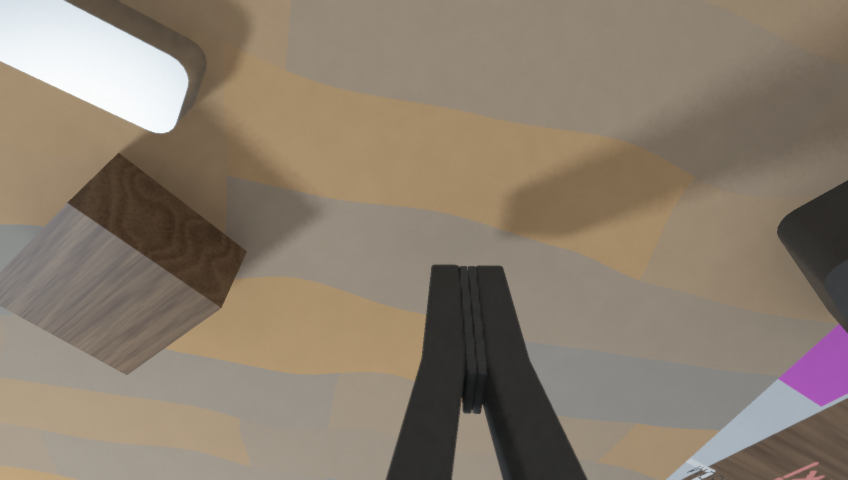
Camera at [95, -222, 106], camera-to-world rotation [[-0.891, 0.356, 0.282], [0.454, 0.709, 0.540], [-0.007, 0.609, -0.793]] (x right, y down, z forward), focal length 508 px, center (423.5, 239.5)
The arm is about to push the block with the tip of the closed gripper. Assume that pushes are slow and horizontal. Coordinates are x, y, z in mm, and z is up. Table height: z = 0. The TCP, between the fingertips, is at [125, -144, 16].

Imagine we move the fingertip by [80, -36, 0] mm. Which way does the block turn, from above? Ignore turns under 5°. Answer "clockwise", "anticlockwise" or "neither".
clockwise

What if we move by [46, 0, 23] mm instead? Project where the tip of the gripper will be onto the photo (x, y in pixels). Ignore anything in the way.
[286, 422]

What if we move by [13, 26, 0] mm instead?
[462, 363]

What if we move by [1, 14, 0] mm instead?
[485, 324]
